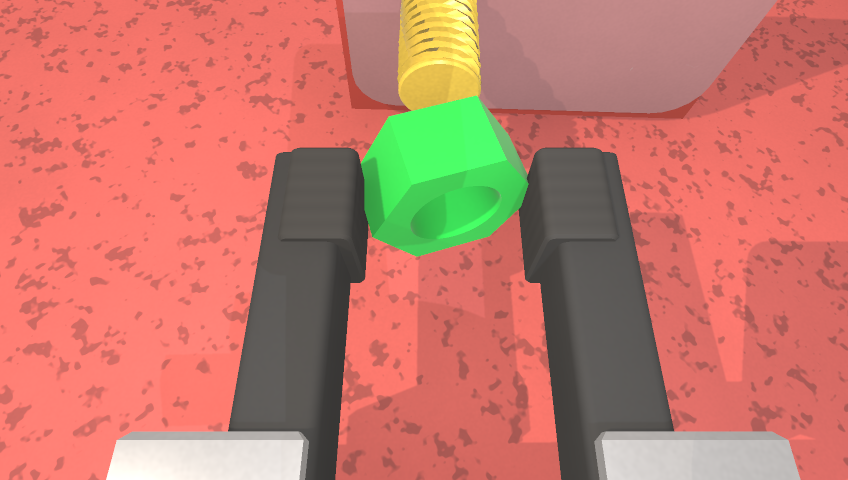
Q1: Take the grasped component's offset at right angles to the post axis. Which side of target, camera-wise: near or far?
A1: Far.

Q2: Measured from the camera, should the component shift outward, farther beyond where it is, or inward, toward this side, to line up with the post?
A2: Inward

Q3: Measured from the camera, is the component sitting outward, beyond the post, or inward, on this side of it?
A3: Outward

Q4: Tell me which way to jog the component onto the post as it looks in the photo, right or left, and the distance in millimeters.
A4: Right, 1 millimeter

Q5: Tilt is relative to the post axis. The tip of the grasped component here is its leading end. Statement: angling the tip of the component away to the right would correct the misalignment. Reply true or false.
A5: true
